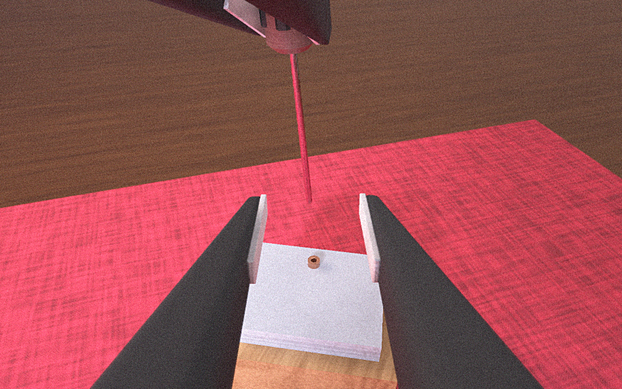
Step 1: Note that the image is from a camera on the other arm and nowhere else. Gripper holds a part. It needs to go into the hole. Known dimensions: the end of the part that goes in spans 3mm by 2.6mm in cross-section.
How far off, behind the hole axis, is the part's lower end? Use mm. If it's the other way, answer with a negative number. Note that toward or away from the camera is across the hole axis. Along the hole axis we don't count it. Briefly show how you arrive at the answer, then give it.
Leading end at [309, 202], hole at [313, 259]
Gap along the axis ≈ 44.3 mm
Pushed straight in, it lands at [308, 264]
Its miss has a component of 4.4 px toward the viewer
Scale that way ≈ 1.32 px/mm
Offset = 4.4 / 1.32 = 3.3 mm
So: -3.3
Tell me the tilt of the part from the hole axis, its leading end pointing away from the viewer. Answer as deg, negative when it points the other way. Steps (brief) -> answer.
If it were straight, the part would be seen about 51° from end-on
It's seen about 51° from end-on
Its upper end leans 51 - 51 = 0°
So: 0
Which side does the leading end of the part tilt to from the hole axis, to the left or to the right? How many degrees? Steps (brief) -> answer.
Leading end at [309, 202]
50 mm back along its center line: [299, 110]
If it were straight, that would be at [310, 110]
The difference has a component of 11.1 px to the left
At about 2.36 px/mm, that's 11.1 / 2.36 = 4.7 mm
Its upper end leans asin(4.7 / 50) = 5° that way, so its leading end points to the right
So: right, 5°
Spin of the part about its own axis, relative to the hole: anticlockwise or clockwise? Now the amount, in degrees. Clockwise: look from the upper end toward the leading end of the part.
Unclear from this view: probably between 34° clockwise and 25° anticlockwise. I'd look again from closer, or from another side.
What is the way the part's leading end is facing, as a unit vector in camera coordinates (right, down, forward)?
[0.08, 0.78, 0.62]
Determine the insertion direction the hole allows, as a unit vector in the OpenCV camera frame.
[-0.02, 0.79, 0.62]
